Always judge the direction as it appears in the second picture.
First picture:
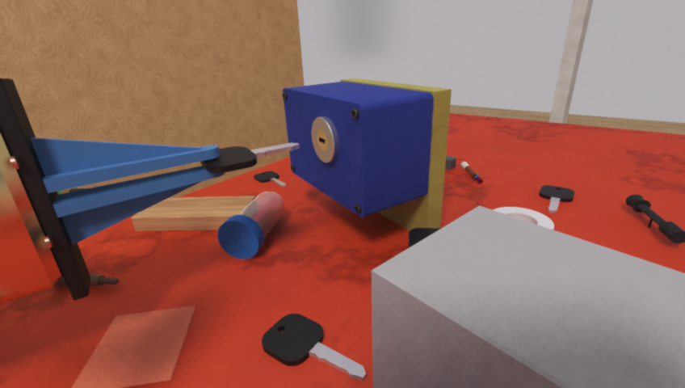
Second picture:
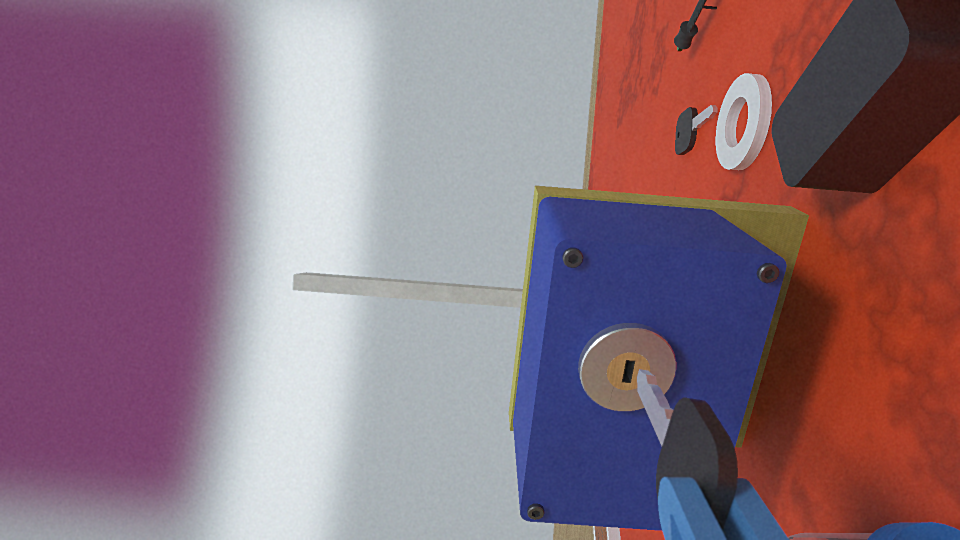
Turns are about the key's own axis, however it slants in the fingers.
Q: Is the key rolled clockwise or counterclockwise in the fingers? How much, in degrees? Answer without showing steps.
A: clockwise, 9°
